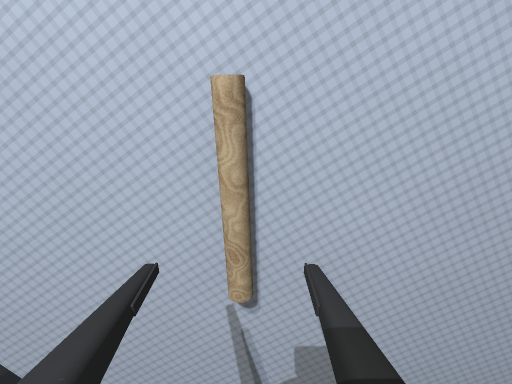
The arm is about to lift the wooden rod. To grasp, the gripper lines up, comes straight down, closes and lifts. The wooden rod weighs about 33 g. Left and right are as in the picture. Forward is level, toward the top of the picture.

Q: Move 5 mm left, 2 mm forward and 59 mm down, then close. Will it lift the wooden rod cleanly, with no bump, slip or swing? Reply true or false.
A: false

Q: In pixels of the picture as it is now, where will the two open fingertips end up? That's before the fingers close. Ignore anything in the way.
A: [182, 209] and [281, 209]

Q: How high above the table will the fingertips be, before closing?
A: 19 mm

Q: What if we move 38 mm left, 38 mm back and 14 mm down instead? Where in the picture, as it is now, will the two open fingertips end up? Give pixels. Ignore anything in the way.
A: [110, 306] and [228, 306]

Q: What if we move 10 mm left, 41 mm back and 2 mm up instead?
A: [148, 335] and [279, 336]

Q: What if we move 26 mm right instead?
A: [214, 266] and [359, 267]

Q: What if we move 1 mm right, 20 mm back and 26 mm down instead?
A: [179, 267] and [294, 267]
